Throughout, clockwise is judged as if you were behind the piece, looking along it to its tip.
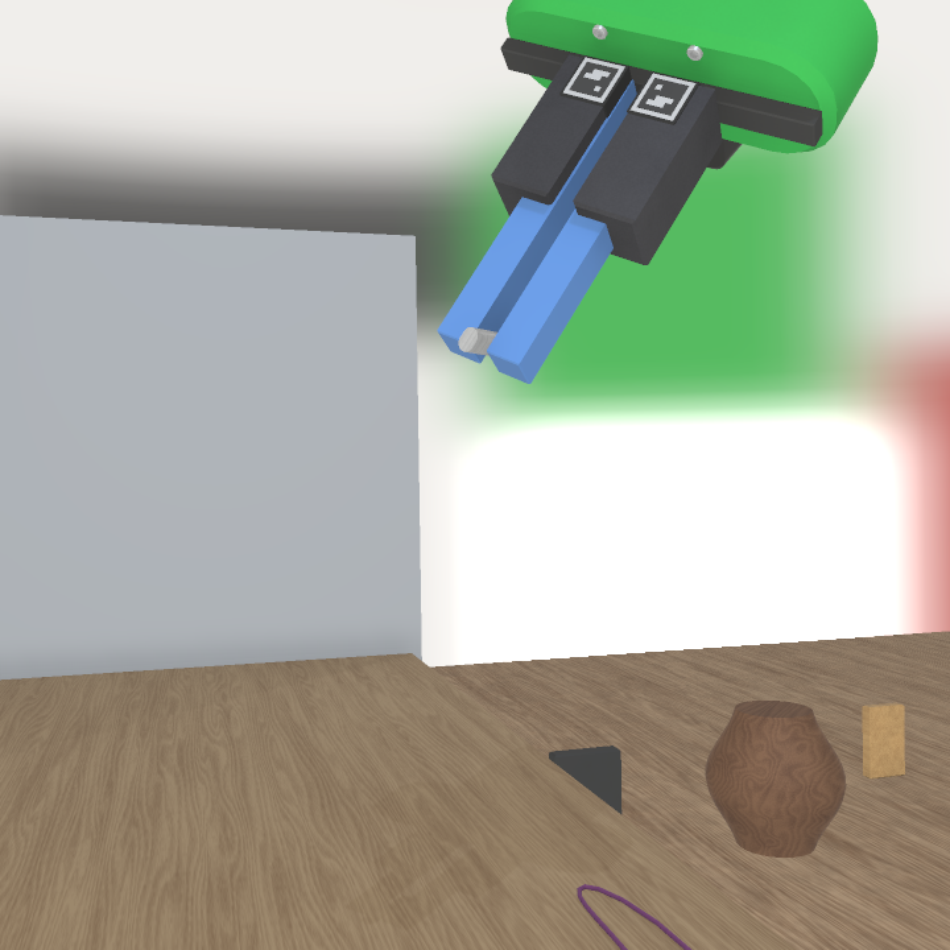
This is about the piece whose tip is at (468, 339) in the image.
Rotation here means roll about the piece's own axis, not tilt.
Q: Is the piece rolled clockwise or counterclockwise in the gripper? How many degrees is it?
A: Counterclockwise, 18°

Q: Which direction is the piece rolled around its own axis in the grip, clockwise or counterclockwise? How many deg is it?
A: Counterclockwise, 18°
